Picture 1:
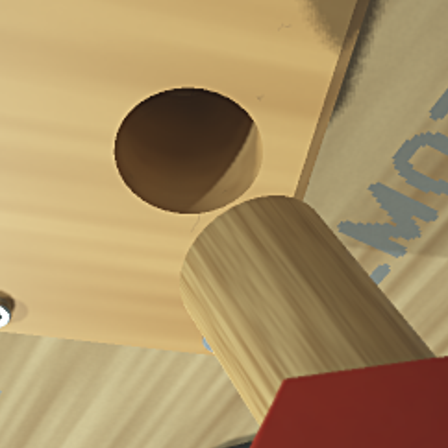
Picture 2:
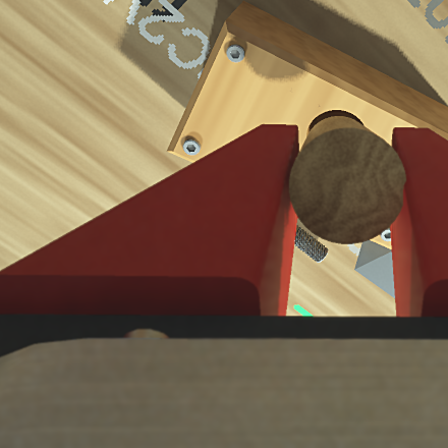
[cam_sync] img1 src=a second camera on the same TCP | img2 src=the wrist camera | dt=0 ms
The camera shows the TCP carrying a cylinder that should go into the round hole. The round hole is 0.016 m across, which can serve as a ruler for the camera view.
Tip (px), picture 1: x=255, y=266
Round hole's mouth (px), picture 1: x=189, y=154
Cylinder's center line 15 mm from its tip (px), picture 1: x=326, y=364
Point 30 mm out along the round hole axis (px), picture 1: x=201, y=355
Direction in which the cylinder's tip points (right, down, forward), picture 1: [-0.43, -0.69, 0.58]
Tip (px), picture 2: x=338, y=150
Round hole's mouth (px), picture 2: x=336, y=138
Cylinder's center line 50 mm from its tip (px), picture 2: x=347, y=183
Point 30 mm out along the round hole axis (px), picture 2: x=334, y=196
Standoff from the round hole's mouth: 19.3 mm
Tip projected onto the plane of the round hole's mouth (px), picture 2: x=339, y=118
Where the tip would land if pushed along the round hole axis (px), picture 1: x=241, y=147
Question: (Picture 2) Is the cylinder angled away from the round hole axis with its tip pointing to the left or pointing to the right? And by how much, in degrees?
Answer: Left, 1°
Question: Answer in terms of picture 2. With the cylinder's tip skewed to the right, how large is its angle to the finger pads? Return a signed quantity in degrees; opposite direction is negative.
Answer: -2
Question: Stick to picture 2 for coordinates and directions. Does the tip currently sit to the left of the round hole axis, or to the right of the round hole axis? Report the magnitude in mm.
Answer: Right, 0.5 mm
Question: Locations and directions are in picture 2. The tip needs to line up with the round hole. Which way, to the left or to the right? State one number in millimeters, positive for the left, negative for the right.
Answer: 0.5
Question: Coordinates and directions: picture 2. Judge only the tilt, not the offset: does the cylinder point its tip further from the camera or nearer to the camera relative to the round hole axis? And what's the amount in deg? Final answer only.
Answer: Further, 20°
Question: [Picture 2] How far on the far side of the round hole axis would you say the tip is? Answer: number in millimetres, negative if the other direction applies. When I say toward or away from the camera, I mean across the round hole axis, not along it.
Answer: -5.7
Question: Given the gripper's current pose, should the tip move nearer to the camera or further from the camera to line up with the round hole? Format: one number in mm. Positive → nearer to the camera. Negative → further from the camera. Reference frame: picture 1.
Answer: -0.5
